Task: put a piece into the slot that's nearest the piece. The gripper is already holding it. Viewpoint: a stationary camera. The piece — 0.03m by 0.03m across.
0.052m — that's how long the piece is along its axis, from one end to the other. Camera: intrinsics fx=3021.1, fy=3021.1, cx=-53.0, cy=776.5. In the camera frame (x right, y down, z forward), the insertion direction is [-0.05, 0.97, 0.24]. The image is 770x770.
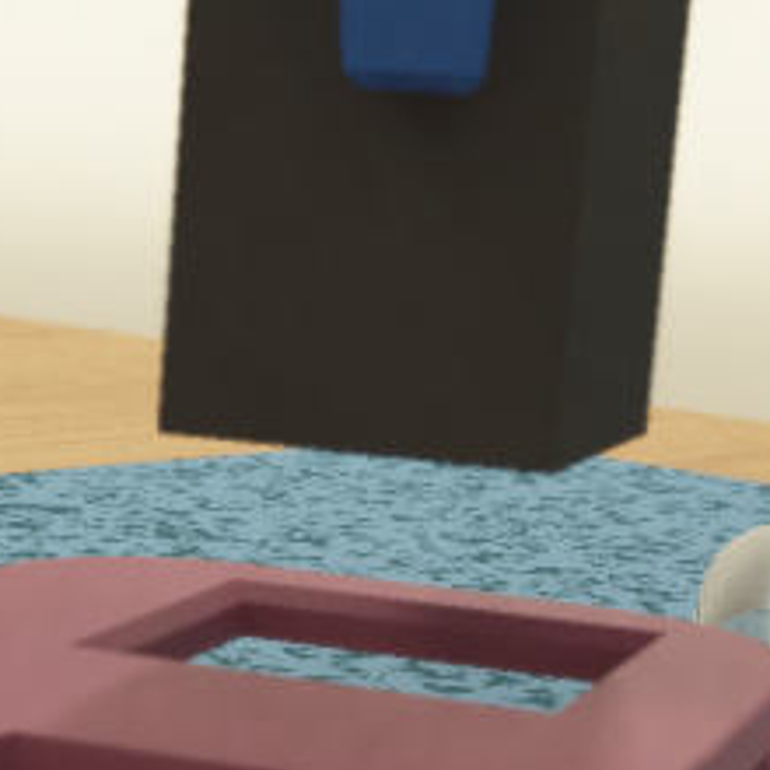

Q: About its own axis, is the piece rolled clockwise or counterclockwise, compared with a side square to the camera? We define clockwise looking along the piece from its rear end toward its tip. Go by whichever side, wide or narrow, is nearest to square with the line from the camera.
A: clockwise
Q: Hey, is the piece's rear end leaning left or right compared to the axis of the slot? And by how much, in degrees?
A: 0°
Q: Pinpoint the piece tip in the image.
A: (409, 435)
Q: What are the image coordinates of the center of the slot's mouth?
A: (378, 639)
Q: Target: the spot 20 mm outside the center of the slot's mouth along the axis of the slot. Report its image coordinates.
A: (400, 383)
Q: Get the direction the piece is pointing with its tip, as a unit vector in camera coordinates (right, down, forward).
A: [-0.05, 0.97, 0.24]
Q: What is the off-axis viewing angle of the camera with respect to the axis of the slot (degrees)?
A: 79°
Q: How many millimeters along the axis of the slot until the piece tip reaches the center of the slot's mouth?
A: 16 mm
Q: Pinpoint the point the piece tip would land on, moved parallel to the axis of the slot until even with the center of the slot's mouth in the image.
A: (391, 641)
